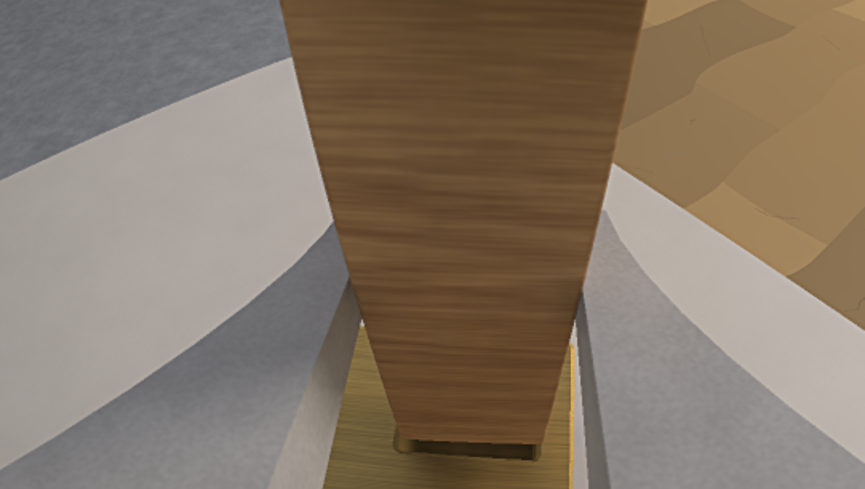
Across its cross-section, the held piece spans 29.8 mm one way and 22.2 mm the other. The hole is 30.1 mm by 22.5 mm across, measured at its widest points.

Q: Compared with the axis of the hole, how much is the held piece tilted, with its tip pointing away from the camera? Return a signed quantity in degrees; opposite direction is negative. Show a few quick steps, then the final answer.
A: Tip at [473, 394]
50 mm back along its center line: [470, 272]
If it were straight, that would be at [463, 254]
The difference has a component of 17.9 px nearer to the camera
At about 5.3 px/mm, that's 17.9 / 5.3 = 3.4 mm
Its tail end leans asin(3.4 / 50) = 4° that way, so its tip points further from the camera
So: 4

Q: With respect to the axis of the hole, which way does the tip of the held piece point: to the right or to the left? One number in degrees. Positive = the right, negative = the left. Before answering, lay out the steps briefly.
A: Tip at [473, 394]
50 mm back along its center line: [470, 272]
If it were straight, that would be at [463, 254]
The difference has a component of 5.7 px to the right
At about 6.57 px/mm, that's 5.7 / 6.57 = 0.9 mm
Its tail end leans asin(0.9 / 50) = 1° that way, so its tip points to the left
So: -1

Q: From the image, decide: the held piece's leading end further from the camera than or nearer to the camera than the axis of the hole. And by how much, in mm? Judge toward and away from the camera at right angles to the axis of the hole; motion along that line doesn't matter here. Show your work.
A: Tip at [473, 394], hole at [470, 408]
Gap along the axis ≈ 7.6 mm
Pushed straight in, it lands at [474, 408]
Its miss has a component of 0.9 px nearer to the camera
Scale that way ≈ 4.05 px/mm
Offset = 0.9 / 4.05 = 0.2 mm
So: nearer, 0.2 mm

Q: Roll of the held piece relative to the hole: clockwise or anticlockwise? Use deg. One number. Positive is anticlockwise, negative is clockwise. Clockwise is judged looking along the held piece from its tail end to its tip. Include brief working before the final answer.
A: Across its tip, its midline runs from [407, 391] to [540, 396]
Matched to the hole, that would run from [407, 388] to [540, 398]
So it's rolled about 2° anticlockwise
So: 2
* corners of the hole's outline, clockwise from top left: [409, 359], [539, 367], [536, 458], [396, 449]
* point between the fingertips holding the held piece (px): [474, 226]
